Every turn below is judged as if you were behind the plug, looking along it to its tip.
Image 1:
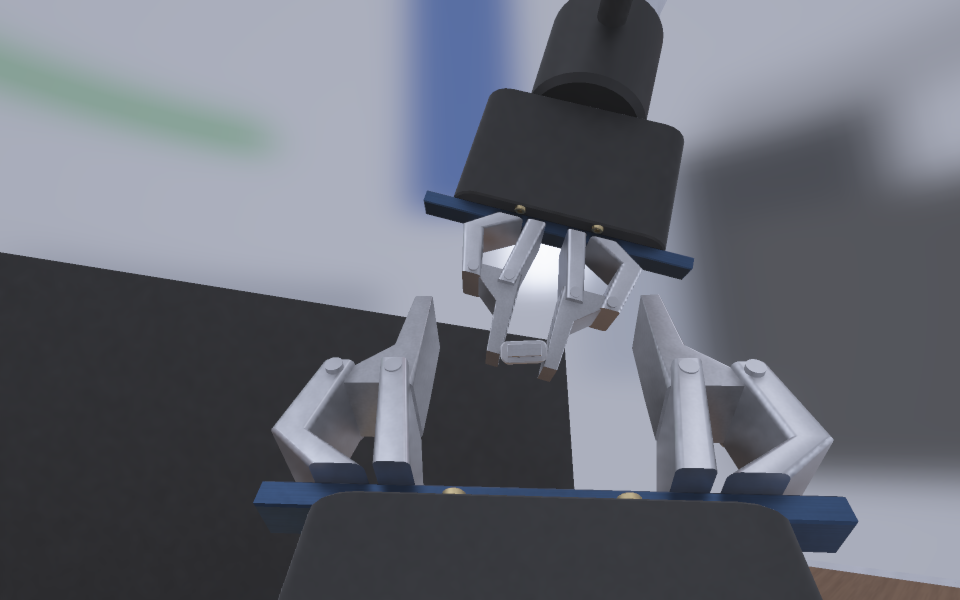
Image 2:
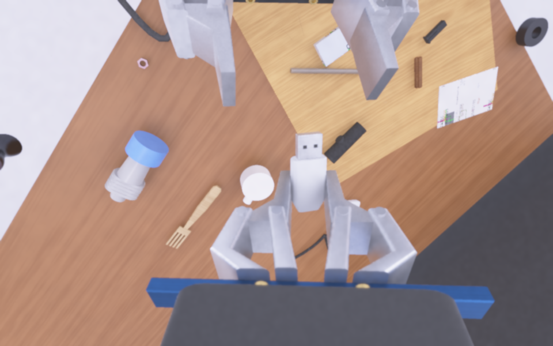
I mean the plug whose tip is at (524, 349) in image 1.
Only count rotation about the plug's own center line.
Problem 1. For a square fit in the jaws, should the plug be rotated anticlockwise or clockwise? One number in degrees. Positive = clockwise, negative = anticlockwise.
-17.6
